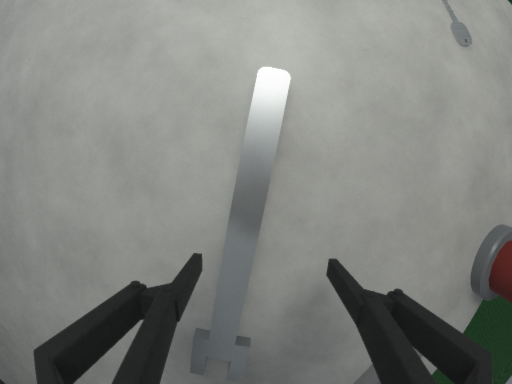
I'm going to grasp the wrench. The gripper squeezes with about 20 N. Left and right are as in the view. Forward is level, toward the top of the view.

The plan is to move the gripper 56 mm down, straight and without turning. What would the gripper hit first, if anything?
The table

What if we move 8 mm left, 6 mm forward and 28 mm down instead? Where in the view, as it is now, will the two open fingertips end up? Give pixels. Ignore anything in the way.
(197, 237) and (305, 243)

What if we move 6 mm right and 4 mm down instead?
(212, 260) and (334, 264)
